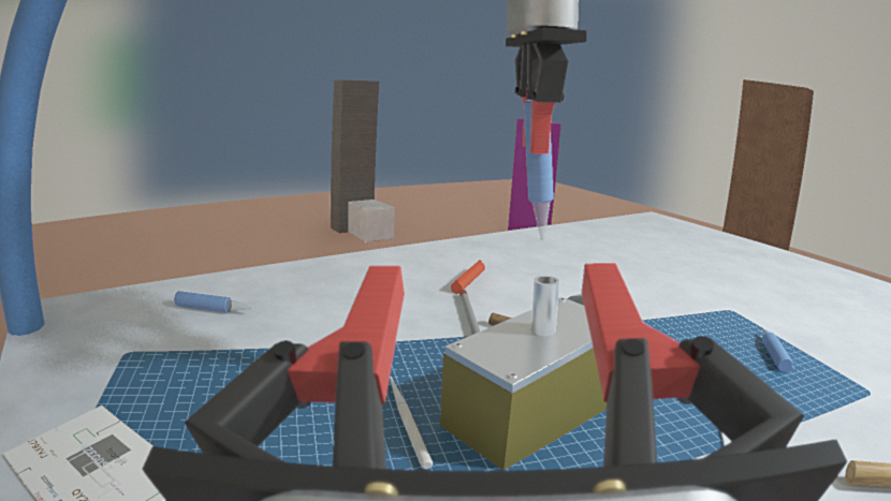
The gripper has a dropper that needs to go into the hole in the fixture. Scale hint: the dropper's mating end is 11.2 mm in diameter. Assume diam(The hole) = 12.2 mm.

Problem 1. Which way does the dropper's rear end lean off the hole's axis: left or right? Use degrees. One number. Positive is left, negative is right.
5

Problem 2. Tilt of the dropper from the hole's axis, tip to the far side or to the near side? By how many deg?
1° to the near side

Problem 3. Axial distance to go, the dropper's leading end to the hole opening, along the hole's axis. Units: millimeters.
24.9 mm

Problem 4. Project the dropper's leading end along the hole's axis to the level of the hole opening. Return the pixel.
(540, 277)

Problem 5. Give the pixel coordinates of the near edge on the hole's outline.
(546, 283)

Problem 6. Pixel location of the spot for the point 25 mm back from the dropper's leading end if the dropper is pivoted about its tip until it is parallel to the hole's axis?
(544, 201)

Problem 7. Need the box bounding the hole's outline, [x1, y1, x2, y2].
[537, 276, 556, 283]

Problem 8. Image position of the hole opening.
(546, 280)

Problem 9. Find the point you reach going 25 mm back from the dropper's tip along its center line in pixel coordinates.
(541, 200)

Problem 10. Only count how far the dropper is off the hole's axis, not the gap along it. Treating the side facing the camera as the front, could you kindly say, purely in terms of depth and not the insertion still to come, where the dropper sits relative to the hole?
Behind it

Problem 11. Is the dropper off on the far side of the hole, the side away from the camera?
Yes

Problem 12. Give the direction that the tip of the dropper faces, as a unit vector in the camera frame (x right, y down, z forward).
[0.07, 0.95, 0.30]

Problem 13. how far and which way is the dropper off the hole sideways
4.0 mm left

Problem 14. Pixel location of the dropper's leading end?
(542, 240)

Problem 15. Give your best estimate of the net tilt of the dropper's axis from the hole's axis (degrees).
5
